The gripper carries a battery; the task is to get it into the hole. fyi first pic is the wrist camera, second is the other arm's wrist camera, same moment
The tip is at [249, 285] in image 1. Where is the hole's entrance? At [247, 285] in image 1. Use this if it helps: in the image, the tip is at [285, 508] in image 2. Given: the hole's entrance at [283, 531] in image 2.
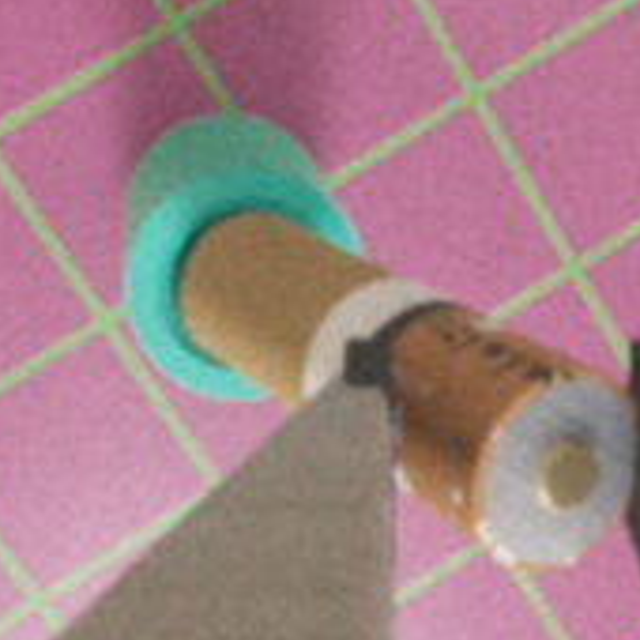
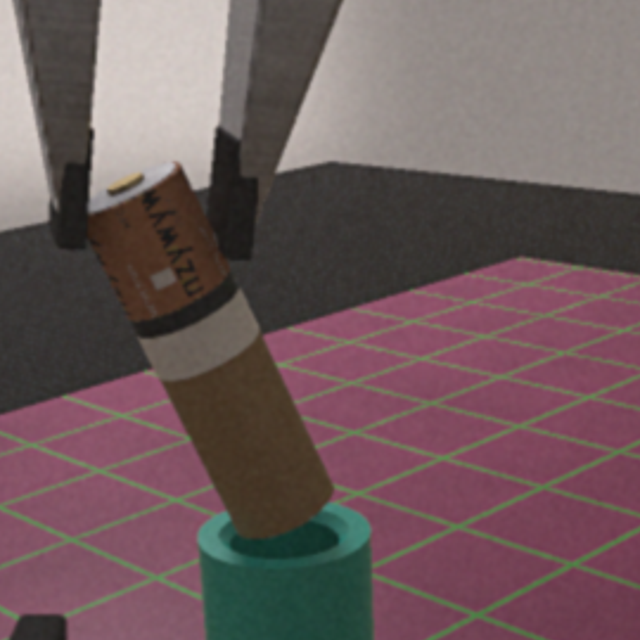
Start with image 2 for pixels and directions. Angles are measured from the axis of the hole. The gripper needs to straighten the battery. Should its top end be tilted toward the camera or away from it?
away
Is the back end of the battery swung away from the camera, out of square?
No
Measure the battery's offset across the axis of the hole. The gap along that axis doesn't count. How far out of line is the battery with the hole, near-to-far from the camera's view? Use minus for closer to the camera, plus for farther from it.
-2 mm
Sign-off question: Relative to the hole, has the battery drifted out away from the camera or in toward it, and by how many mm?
In toward the camera, 2 mm
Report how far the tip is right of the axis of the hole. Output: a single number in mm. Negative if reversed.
+1
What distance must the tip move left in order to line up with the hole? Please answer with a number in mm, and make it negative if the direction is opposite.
+1
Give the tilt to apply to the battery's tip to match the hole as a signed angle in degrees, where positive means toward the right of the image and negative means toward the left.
-21.0°
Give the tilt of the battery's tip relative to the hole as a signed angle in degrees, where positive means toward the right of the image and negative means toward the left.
+21.0°
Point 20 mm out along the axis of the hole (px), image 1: [260, 330]
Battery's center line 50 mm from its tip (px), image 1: [450, 404]
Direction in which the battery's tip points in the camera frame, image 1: [-0.51, -0.18, 0.84]
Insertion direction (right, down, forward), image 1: [-0.17, -0.20, 0.97]
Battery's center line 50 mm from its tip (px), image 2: [175, 285]
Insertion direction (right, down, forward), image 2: [0.06, 0.94, 0.33]
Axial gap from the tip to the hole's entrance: 6 mm
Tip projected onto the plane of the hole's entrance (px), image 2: [286, 535]
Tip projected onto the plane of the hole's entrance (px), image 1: [245, 273]
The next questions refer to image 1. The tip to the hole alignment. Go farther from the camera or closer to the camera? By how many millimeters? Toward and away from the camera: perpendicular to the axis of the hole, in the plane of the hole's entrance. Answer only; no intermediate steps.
Farther, 2 mm
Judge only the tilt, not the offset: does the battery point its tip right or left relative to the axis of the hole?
Left
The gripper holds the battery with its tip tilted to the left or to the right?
The tip is tilted to the left.
